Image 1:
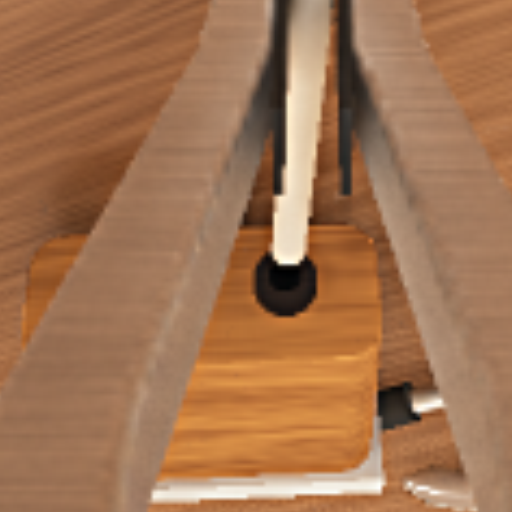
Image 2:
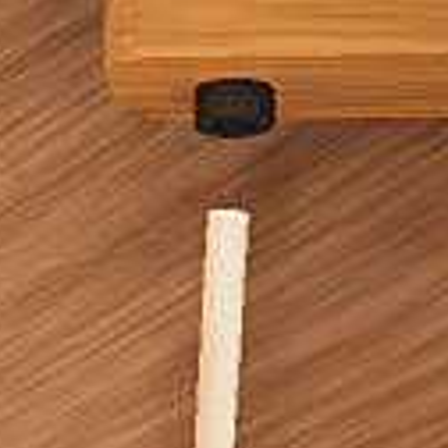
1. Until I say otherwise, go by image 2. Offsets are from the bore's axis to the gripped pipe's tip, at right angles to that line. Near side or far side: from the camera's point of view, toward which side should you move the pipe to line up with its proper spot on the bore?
Far side
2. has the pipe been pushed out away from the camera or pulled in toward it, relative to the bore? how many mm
pulled in toward the camera, 1.6 mm
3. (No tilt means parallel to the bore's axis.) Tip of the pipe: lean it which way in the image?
Left
